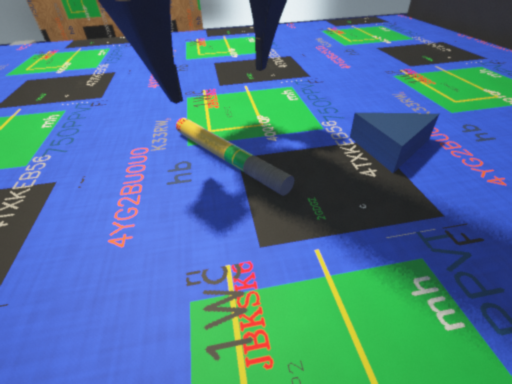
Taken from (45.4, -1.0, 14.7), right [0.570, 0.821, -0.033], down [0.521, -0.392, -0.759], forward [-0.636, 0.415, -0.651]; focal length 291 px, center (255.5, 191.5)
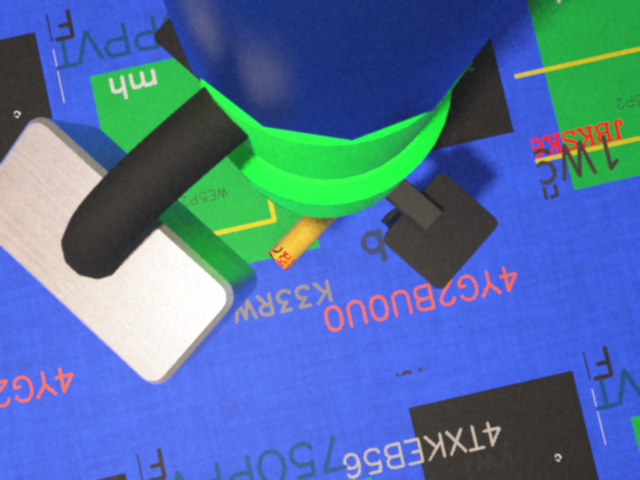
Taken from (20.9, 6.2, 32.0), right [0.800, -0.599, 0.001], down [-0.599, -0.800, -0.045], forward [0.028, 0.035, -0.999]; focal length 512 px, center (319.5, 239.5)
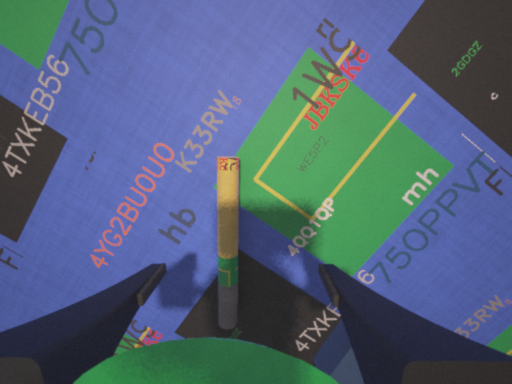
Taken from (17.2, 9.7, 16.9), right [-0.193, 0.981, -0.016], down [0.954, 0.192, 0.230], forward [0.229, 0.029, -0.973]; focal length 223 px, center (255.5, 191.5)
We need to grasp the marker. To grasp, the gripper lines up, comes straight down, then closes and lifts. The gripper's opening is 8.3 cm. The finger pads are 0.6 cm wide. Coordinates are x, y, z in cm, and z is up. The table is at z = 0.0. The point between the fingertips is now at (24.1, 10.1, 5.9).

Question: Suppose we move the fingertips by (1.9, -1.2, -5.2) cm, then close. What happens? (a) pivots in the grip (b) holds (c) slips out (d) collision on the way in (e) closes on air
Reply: b

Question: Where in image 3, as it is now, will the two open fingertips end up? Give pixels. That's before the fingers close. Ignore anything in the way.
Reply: (175, 248) and (280, 248)

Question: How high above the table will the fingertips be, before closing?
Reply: 0.7 cm

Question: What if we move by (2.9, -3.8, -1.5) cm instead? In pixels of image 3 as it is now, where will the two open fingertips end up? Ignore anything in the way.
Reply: (112, 283) and (242, 284)

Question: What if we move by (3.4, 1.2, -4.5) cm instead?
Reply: (200, 275) and (306, 275)

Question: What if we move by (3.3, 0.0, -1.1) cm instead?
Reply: (168, 303) and (300, 304)

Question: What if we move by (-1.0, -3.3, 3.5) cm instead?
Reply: (44, 279) and (262, 279)

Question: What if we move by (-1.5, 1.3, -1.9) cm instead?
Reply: (203, 231) and (337, 231)
